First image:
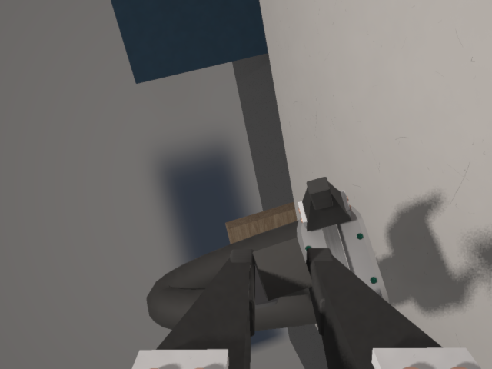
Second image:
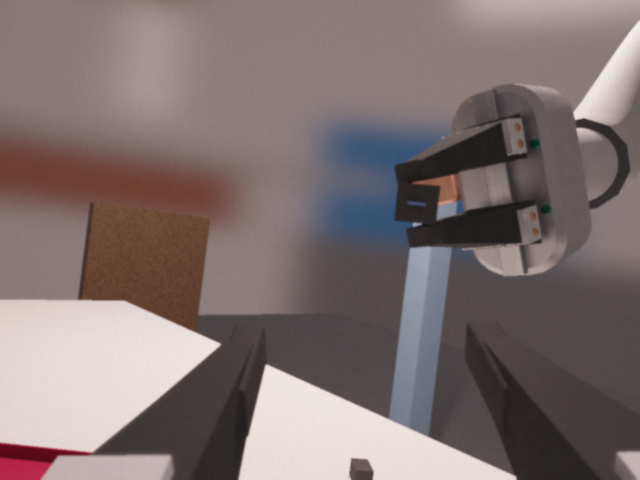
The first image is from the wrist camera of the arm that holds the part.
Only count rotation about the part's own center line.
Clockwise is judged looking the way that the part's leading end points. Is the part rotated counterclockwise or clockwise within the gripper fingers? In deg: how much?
16.9° counterclockwise
